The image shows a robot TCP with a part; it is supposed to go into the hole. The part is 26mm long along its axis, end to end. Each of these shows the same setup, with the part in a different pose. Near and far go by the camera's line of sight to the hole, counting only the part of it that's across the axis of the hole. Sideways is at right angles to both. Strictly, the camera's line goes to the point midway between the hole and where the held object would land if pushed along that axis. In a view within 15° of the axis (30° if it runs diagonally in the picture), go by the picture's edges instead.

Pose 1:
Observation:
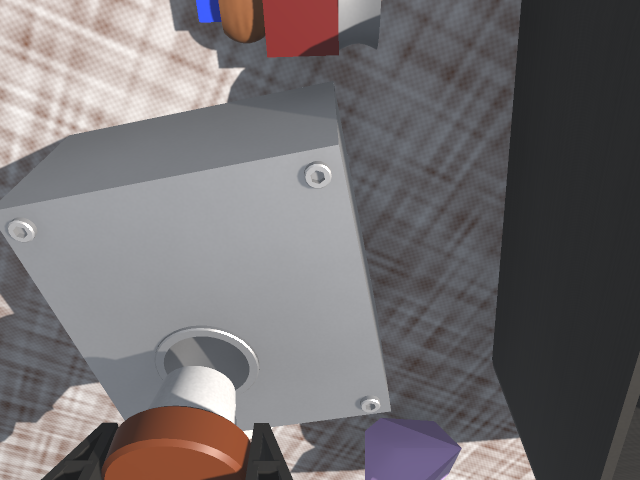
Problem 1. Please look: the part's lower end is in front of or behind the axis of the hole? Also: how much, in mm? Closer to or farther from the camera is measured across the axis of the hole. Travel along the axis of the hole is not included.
2.2 mm in front
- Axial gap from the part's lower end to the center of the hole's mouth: 9.9 mm

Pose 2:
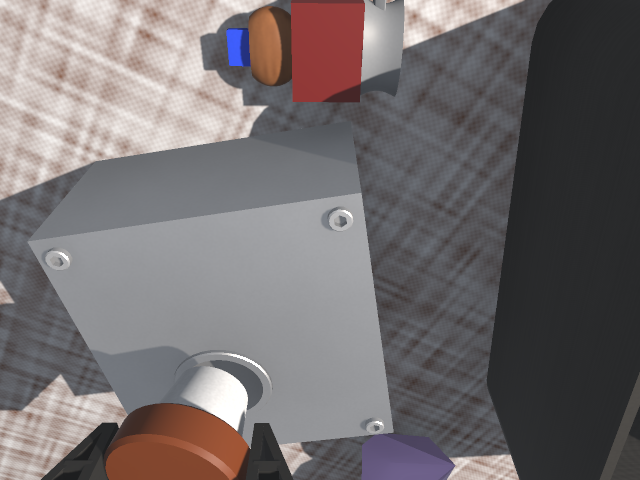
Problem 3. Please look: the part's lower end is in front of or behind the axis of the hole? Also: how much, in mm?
12.6 mm in front
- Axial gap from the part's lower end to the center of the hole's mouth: 12.0 mm

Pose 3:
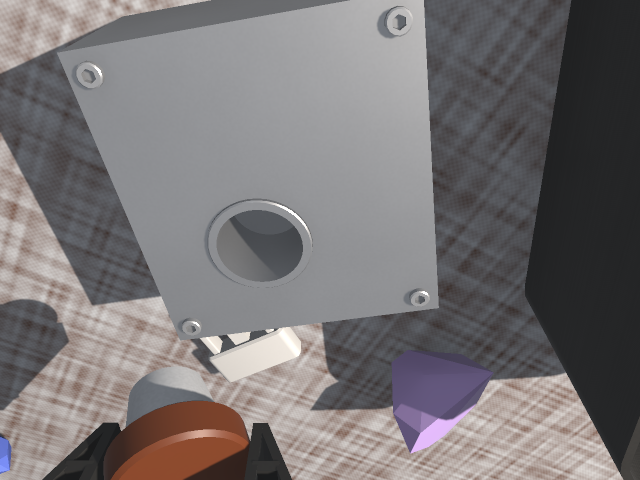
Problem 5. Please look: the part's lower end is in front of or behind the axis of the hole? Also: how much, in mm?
31.3 mm behind
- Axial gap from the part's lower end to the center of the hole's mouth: 26.6 mm

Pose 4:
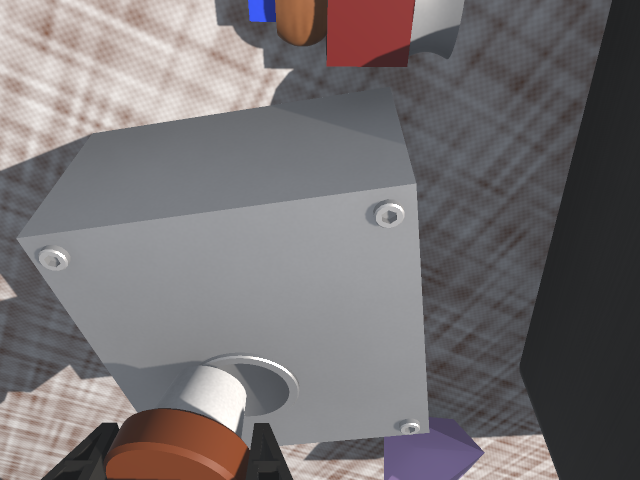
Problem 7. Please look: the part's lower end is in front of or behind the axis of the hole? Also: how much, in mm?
1.3 mm in front
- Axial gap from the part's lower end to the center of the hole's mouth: 1.6 mm

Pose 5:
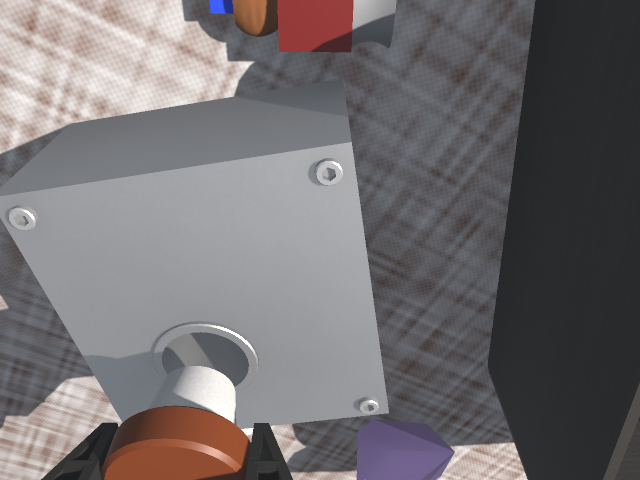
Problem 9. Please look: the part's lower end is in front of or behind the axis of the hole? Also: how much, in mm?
0.0 mm
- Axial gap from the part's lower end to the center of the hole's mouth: 9.0 mm

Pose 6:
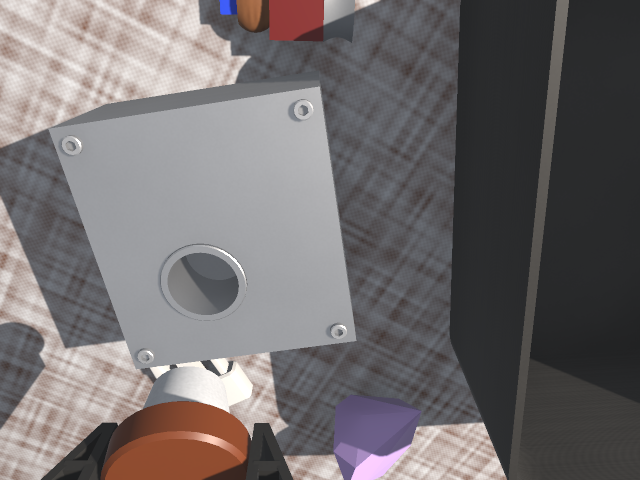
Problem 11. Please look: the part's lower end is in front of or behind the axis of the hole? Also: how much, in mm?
5.0 mm behind
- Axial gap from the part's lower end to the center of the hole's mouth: 43.2 mm

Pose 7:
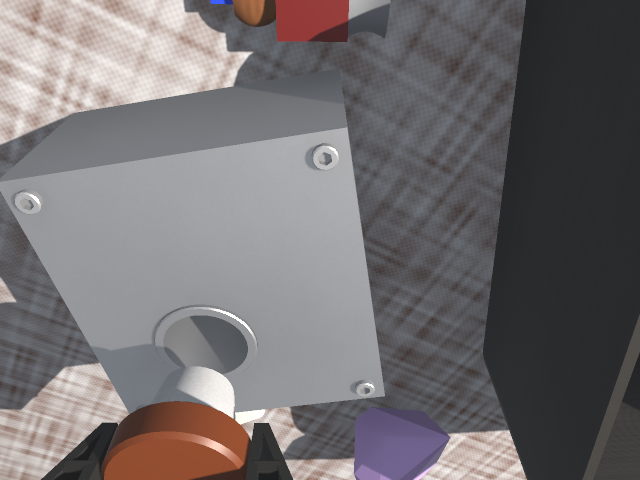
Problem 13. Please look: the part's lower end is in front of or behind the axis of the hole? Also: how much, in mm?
1.8 mm behind
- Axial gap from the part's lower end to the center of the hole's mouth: 14.1 mm

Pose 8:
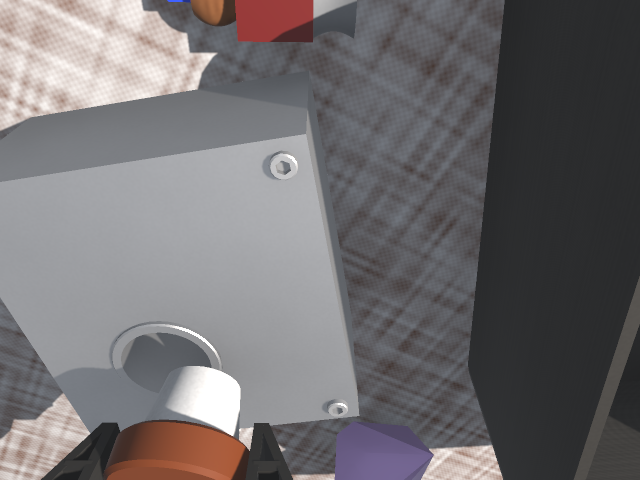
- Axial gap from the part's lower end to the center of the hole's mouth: 6.2 mm
